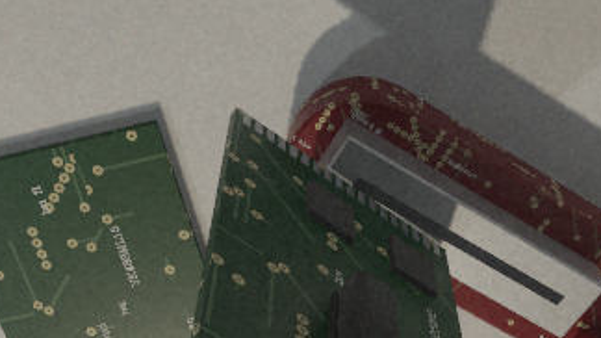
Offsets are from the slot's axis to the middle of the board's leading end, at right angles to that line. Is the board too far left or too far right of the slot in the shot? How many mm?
Left, 16 mm
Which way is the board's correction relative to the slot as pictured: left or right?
Right
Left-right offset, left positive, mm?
16 mm
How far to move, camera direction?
13 mm away from the camera.
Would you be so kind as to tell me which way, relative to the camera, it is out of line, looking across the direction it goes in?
Toward the camera
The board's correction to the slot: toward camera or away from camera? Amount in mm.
Away from camera, 13 mm.
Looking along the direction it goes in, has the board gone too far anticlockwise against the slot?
No
